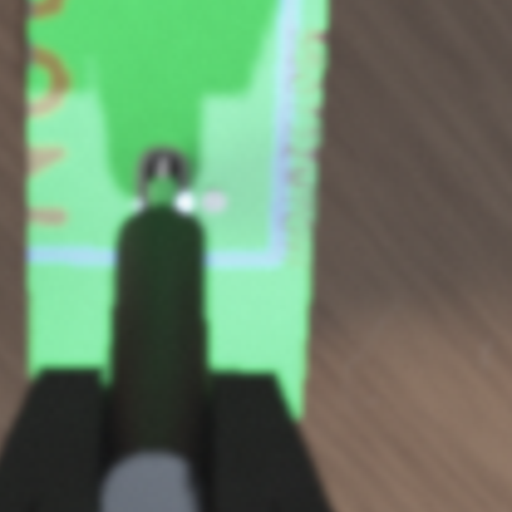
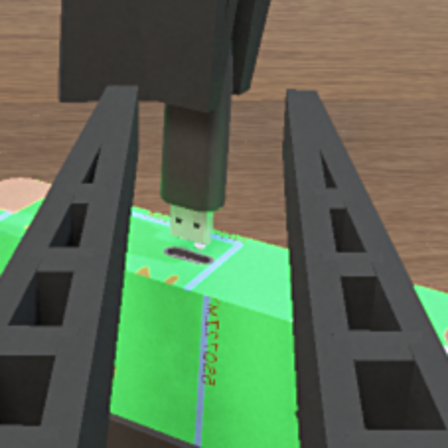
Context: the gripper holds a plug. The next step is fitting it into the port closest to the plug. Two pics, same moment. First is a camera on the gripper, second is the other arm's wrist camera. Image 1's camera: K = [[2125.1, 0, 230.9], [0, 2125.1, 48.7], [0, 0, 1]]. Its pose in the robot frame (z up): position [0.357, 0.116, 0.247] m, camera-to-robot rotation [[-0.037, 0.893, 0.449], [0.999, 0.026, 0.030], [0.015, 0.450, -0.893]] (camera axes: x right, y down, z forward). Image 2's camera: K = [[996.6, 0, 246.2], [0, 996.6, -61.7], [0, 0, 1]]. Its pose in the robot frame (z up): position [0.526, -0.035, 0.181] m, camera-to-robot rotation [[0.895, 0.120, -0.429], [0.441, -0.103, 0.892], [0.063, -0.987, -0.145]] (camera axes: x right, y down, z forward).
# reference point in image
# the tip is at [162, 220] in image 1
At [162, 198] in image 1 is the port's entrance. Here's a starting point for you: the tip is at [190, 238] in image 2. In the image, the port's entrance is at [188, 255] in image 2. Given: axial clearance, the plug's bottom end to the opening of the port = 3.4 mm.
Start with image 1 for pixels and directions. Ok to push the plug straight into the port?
Yes. It's lined up and straight, so slide it straight in.
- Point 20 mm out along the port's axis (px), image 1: [158, 338]
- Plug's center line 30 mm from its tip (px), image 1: [156, 452]
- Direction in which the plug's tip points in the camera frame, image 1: [-0.02, -0.45, 0.89]
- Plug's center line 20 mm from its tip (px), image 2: [196, 131]
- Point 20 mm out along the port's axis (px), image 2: [194, 150]
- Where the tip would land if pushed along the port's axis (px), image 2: [189, 255]
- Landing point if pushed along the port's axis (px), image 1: [162, 198]
